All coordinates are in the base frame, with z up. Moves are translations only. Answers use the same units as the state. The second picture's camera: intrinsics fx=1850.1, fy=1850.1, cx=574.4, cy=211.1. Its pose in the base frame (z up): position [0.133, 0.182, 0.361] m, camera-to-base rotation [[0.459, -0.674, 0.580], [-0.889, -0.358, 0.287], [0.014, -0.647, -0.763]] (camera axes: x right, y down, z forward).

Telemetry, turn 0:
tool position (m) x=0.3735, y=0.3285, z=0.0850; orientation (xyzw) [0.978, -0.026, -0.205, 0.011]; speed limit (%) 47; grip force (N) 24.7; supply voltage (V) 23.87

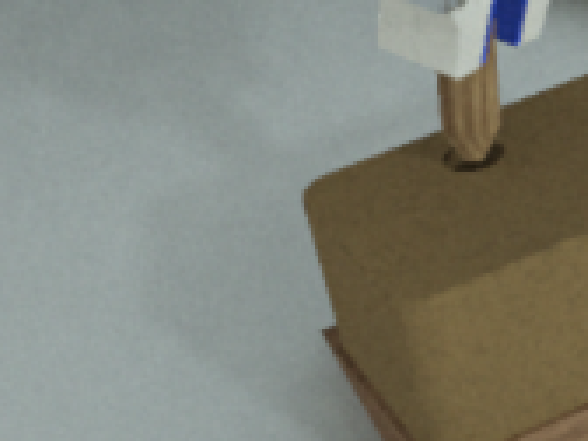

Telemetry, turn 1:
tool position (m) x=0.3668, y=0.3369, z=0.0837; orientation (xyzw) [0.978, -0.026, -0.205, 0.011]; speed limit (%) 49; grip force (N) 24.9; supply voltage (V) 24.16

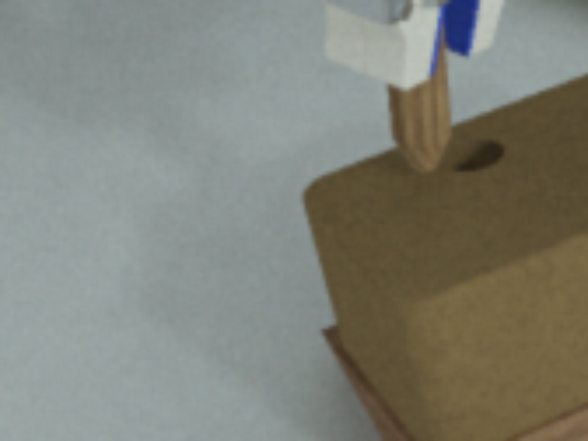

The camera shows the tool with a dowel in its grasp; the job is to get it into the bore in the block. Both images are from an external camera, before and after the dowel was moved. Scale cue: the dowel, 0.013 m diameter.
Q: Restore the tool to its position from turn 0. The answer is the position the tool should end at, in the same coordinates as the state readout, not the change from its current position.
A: x=0.3735, y=0.3285, z=0.0850
